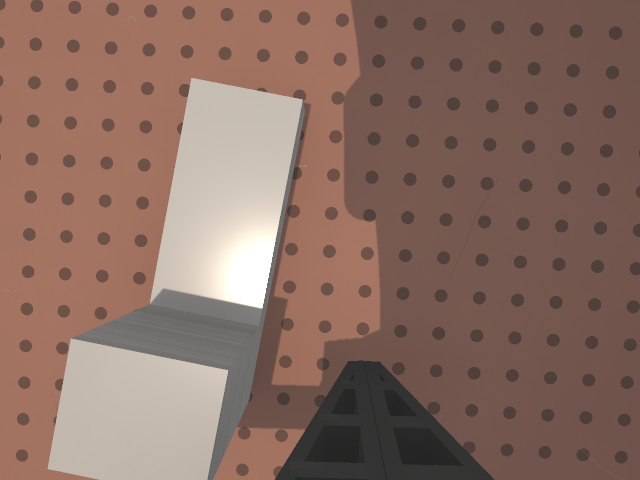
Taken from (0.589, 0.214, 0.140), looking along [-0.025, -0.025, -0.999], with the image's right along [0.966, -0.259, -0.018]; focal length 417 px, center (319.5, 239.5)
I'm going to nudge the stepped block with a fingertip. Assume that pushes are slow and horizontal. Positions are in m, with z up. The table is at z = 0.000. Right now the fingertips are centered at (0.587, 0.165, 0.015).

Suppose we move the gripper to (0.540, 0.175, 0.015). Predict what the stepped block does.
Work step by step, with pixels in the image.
The push goes from (362, 385) to (203, 392).
In the image, it goes mostly left.
The center of mass is at (200, 305). Projected to the push's height, it's at (204, 303).
The push's line passes below the center of mass.
Pushing left, below the center of mass, turns it clockwise.
Answer: It slides, and turns clockwise by about 30° (seen from above).

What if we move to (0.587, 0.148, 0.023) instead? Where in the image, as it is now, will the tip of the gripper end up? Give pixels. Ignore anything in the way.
(380, 453)
